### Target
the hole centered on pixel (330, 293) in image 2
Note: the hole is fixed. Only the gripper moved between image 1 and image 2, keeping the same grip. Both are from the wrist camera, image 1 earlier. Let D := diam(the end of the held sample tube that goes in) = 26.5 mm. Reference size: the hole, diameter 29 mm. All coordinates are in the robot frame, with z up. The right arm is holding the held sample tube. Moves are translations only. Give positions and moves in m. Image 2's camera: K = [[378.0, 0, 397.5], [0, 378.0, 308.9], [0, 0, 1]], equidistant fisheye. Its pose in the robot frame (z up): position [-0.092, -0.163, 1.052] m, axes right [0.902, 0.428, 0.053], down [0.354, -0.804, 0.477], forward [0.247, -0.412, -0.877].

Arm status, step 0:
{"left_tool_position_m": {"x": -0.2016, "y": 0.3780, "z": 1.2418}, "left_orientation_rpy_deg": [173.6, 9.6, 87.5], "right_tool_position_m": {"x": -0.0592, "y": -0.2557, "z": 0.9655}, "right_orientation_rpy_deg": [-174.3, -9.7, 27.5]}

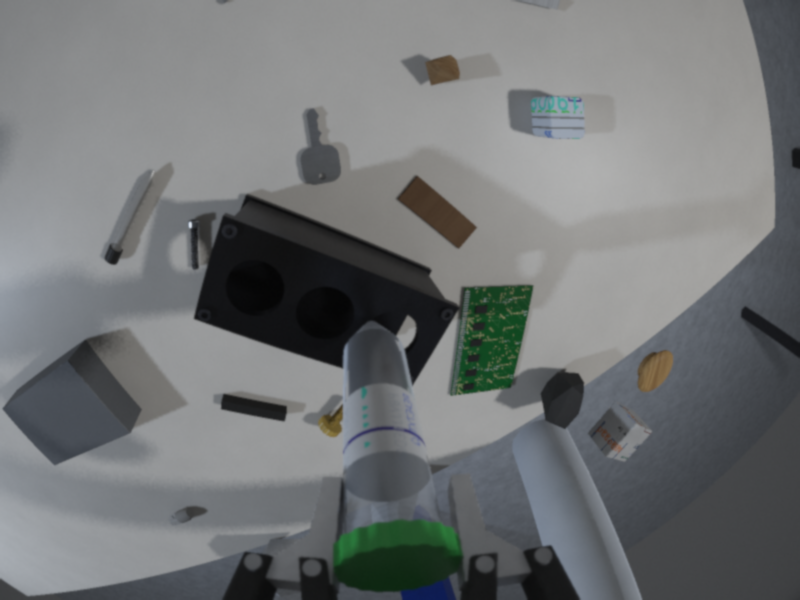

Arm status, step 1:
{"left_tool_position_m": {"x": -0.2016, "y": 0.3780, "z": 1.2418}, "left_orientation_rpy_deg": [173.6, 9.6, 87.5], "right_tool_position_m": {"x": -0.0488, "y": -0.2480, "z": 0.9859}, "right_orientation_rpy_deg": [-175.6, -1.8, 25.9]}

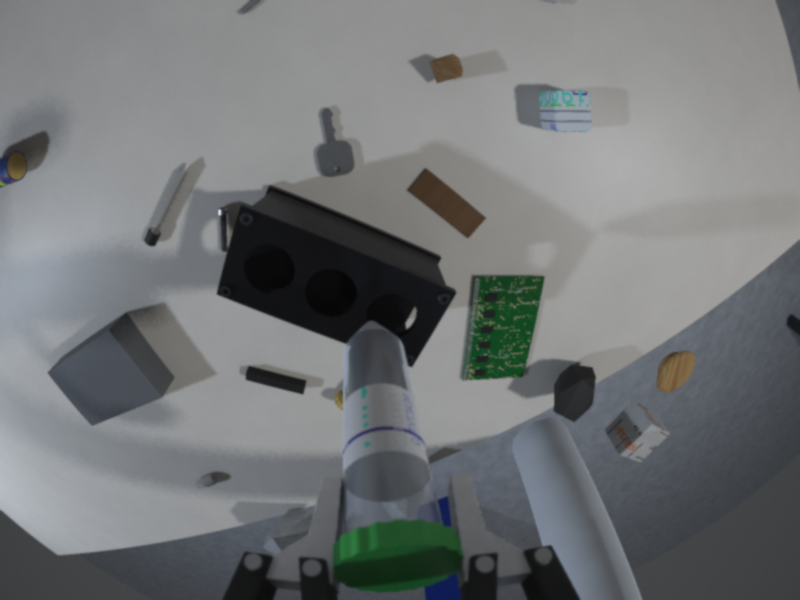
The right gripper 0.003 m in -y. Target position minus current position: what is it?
{"x": 0.0000, "y": -0.0030, "z": 0.0000}

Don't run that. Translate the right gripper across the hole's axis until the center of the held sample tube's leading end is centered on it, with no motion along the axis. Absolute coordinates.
{"x": -0.0715, "y": -0.2520, "z": 0.9859}

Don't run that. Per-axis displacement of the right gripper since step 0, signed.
{"x": 0.0104, "y": 0.0077, "z": 0.0204}
